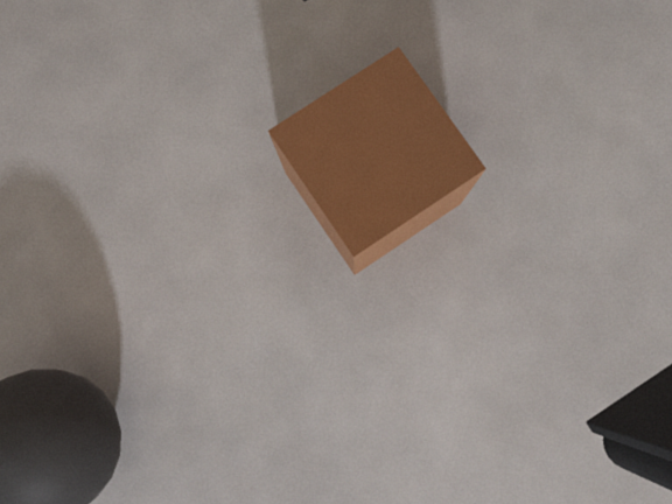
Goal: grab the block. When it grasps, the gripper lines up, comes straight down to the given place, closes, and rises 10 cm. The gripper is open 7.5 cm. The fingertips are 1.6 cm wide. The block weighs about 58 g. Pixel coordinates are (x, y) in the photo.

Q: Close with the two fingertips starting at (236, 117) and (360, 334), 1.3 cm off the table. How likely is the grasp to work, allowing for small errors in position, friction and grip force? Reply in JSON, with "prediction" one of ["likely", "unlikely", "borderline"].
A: {"prediction": "borderline"}
